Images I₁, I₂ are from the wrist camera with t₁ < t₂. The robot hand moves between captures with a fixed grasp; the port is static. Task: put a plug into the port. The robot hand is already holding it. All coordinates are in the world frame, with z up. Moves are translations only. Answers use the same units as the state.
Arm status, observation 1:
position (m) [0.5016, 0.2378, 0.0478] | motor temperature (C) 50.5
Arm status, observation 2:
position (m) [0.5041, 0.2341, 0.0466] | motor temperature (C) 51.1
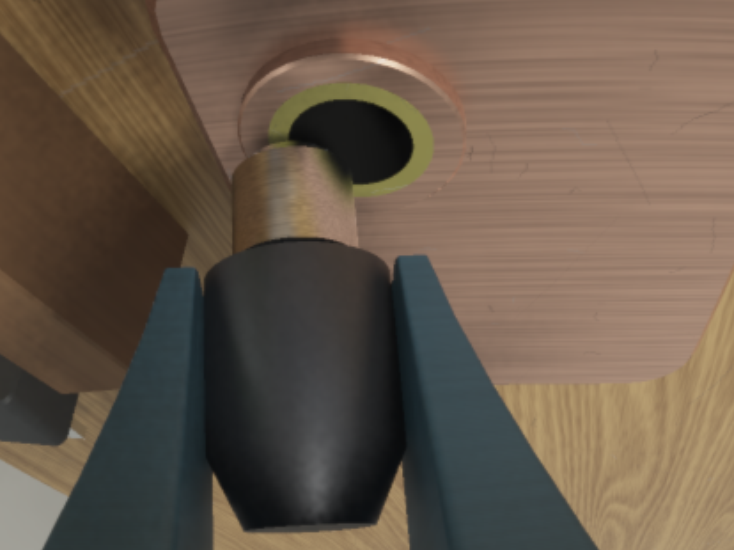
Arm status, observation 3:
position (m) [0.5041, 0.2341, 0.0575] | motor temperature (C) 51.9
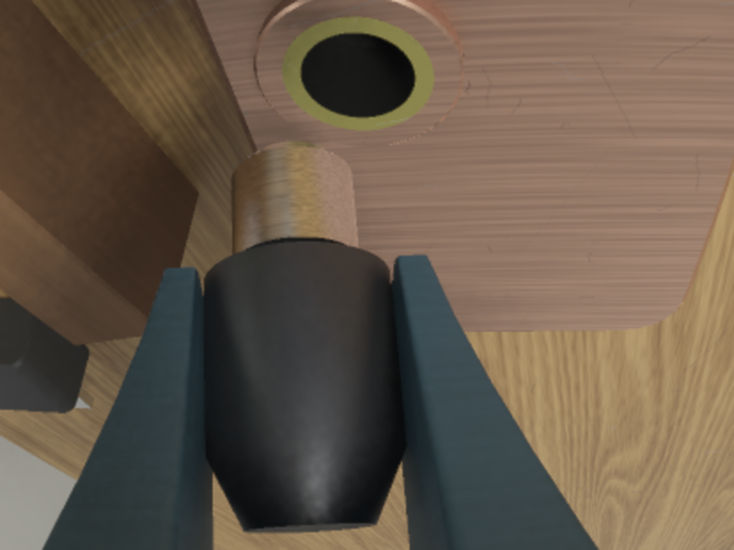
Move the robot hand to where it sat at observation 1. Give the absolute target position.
[0.5016, 0.2378, 0.0478]

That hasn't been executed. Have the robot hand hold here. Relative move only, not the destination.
[0.0000, 0.0000, 0.0000]

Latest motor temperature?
51.9 C
